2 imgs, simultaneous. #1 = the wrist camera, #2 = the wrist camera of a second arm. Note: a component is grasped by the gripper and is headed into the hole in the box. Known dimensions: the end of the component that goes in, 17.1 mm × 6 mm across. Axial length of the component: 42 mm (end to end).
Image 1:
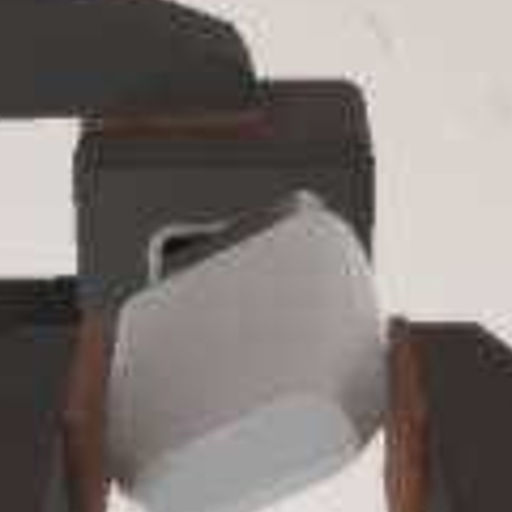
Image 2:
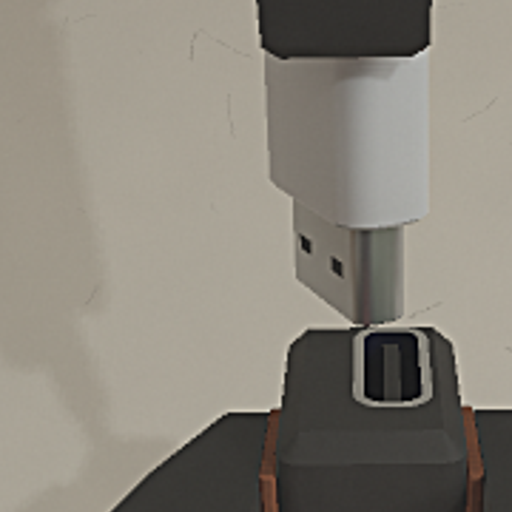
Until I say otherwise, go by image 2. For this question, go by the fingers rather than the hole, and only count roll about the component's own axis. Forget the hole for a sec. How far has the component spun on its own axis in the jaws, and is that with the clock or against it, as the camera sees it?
27 degrees against the clock

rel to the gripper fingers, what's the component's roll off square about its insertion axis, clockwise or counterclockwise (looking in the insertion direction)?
counterclockwise
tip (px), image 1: (245, 250)

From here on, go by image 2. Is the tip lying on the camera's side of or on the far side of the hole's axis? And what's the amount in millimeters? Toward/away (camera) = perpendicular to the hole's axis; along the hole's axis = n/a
camera's side, 0.2 mm
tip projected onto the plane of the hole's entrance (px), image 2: (349, 366)
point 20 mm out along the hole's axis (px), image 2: (390, 195)
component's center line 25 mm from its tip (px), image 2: (342, 70)
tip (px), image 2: (347, 296)

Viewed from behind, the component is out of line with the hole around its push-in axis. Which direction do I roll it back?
Clockwise

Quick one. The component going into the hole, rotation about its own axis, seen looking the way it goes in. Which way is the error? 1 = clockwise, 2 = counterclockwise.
2

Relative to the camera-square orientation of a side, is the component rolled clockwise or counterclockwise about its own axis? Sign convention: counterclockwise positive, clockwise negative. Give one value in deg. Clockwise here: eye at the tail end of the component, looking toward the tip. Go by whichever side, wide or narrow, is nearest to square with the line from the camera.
26

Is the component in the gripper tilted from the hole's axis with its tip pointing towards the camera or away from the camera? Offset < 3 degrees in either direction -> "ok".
ok
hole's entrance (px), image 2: (391, 364)
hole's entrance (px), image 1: (248, 262)
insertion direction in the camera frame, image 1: [0.02, -0.41, 0.91]
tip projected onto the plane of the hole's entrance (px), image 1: (246, 217)
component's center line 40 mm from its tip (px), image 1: (245, 455)
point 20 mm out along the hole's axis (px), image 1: (246, 349)
